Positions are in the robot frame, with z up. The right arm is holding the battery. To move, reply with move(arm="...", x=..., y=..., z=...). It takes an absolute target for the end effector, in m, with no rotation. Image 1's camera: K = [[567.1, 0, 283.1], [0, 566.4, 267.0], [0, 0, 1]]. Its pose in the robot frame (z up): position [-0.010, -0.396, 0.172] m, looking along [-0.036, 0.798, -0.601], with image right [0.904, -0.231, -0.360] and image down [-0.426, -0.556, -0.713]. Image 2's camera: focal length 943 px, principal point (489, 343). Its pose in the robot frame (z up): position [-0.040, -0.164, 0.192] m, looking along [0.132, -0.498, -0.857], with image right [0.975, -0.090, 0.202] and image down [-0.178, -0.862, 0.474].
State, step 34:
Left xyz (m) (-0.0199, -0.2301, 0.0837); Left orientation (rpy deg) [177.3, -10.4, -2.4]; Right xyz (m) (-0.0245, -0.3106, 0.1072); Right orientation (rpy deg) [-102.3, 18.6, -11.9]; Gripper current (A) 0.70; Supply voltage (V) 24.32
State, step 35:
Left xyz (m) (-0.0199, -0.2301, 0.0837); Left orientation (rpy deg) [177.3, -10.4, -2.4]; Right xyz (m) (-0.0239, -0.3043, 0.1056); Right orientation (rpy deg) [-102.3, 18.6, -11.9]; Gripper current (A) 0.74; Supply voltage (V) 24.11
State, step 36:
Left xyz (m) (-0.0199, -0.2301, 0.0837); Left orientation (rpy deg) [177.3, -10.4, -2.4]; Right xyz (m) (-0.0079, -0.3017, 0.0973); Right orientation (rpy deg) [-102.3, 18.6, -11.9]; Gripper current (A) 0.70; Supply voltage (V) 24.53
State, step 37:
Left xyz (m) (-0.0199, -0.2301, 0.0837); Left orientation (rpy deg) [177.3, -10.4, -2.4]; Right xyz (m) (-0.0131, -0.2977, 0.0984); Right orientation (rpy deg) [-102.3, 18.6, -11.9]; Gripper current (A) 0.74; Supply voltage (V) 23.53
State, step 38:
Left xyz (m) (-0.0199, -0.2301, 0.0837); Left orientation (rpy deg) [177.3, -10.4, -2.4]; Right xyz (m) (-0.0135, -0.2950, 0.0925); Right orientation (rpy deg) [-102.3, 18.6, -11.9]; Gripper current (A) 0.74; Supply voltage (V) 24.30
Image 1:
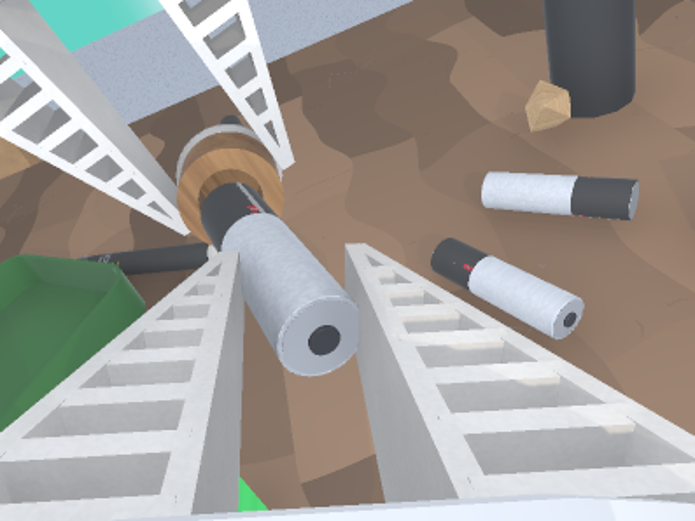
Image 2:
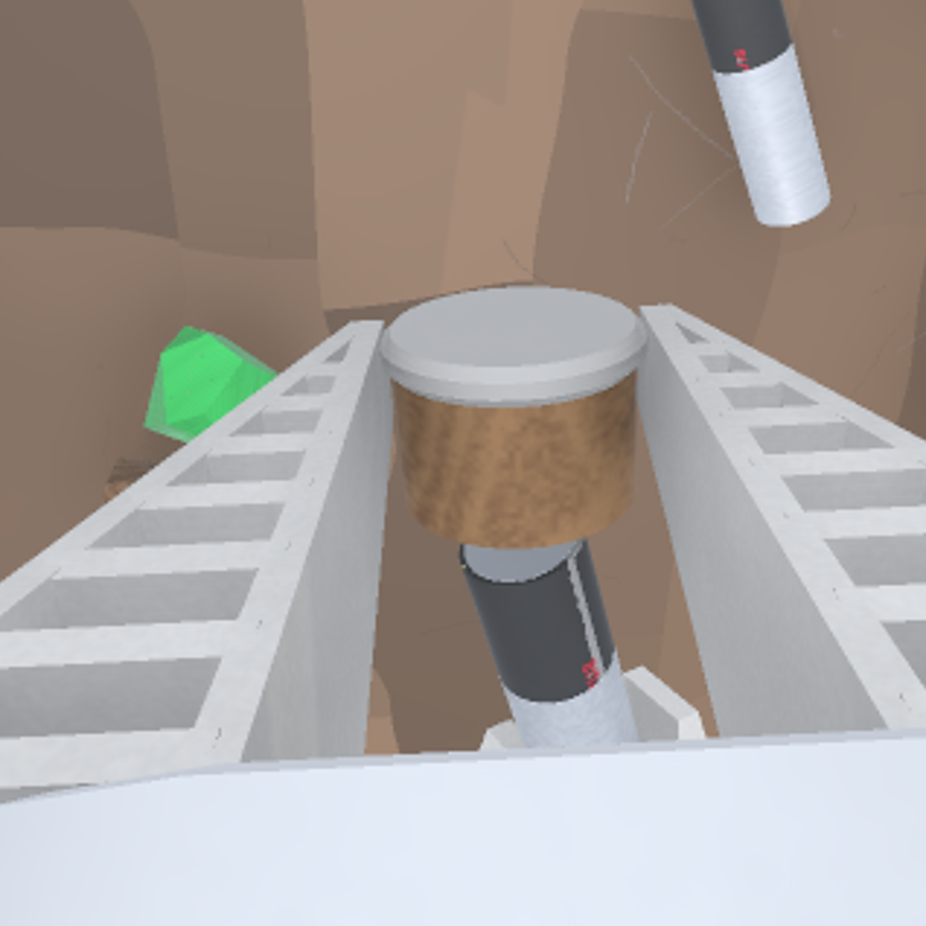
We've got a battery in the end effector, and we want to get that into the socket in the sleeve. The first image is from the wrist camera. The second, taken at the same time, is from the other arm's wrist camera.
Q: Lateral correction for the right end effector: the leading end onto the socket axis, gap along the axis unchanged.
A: move(arm="right", x=-0.0133, y=-0.2949, z=0.0929)

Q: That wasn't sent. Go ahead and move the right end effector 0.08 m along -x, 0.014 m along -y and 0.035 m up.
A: move(arm="right", x=-0.0935, y=-0.3090, z=0.1275)
